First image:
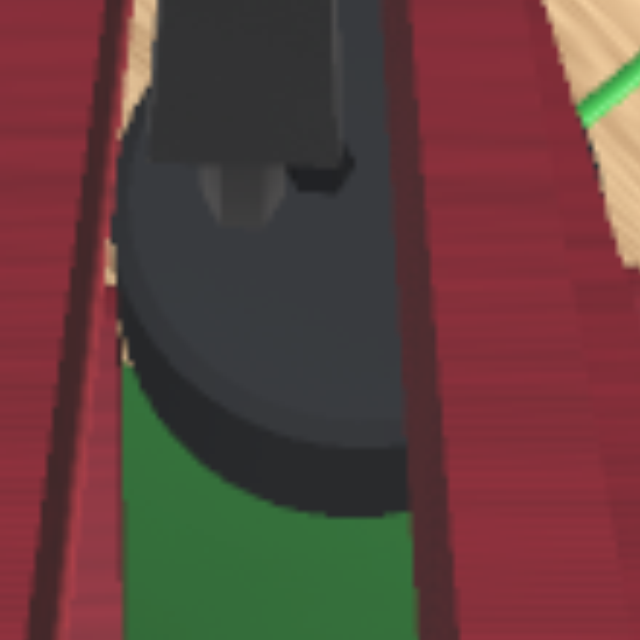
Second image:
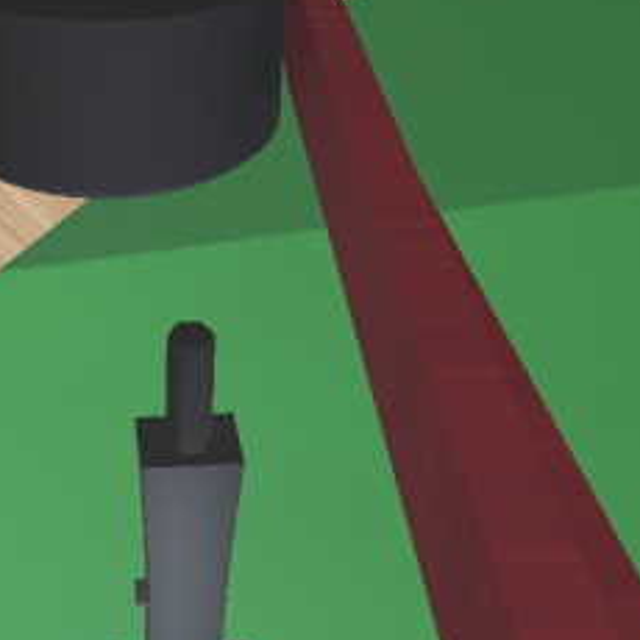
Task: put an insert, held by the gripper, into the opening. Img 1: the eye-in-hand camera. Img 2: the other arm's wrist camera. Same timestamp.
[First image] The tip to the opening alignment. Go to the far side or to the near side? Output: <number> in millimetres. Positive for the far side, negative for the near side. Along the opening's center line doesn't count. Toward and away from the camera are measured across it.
14.0
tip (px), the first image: (243, 196)
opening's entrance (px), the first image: (318, 162)
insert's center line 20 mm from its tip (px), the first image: (245, 82)
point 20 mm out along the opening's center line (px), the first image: (326, 61)
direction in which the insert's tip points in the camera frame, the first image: [-0.02, 0.55, 0.83]
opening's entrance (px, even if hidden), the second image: (131, 106)
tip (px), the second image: (191, 333)
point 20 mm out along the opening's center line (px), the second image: (131, 239)
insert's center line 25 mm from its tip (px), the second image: (187, 488)
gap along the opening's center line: 25.2 mm
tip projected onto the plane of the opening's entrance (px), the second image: (195, 156)
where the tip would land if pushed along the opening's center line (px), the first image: (241, 314)
